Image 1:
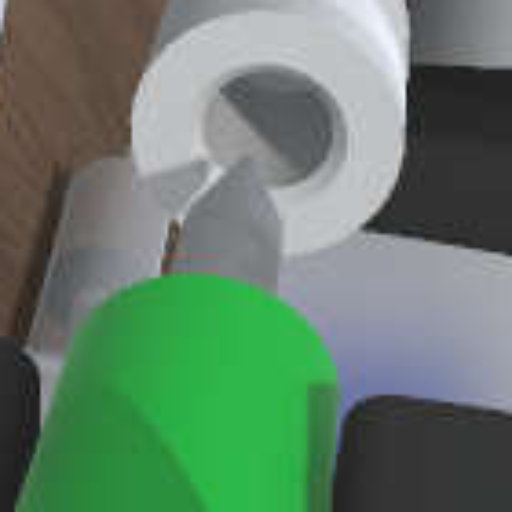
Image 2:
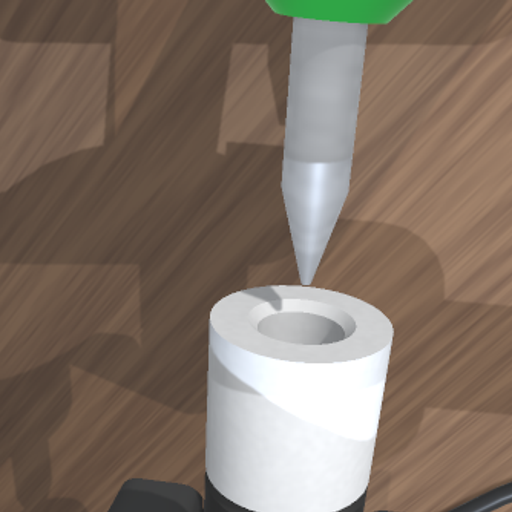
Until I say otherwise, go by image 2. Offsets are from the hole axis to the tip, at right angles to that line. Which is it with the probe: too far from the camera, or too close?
Too far from the camera, 1 mm.

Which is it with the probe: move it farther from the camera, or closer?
Move it closer to the camera, 1 mm.

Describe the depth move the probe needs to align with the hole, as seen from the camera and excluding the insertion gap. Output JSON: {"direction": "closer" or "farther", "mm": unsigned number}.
{"direction": "closer", "mm": 1}
